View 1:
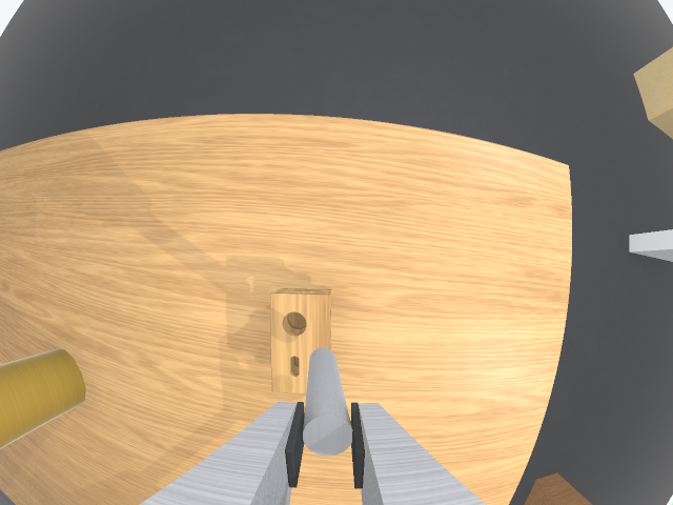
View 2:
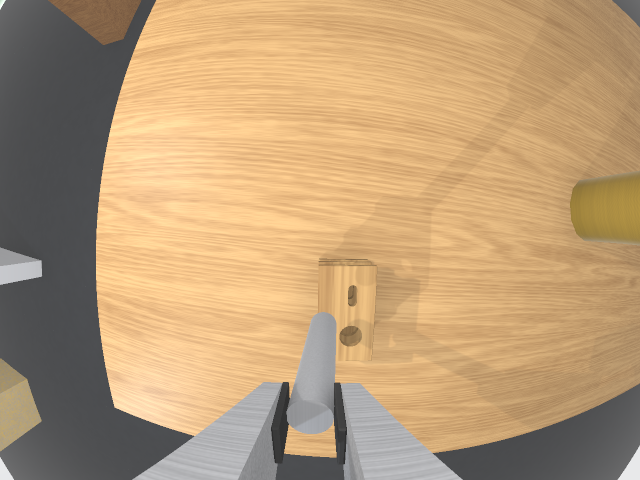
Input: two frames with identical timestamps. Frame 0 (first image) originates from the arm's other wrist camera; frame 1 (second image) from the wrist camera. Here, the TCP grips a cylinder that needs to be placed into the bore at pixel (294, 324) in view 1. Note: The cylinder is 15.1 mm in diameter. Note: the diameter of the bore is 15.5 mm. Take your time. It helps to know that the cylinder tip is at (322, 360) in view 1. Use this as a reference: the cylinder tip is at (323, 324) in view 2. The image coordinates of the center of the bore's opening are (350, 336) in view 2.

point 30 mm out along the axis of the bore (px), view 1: (286, 335)
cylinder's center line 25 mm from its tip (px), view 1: (323, 374)
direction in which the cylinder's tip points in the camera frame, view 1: [-0.06, 0.08, 0.99]
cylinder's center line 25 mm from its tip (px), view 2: (320, 342)
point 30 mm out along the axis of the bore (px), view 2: (356, 355)
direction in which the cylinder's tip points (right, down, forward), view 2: [0.06, -0.08, 0.99]
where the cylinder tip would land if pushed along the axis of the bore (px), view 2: (323, 313)
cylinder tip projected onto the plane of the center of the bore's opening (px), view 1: (324, 350)

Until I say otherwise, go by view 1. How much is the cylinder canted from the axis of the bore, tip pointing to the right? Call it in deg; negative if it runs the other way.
-3.6

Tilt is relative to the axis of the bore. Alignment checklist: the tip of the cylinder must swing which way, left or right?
right

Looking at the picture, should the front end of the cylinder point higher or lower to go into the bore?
higher

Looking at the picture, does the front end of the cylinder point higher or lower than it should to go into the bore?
lower

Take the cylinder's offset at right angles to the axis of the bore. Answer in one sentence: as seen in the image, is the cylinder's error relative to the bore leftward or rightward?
Its error is rightward.

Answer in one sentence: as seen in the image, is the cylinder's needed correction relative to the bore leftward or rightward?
Its needed correction is leftward.

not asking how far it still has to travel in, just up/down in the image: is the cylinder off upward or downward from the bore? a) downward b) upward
a
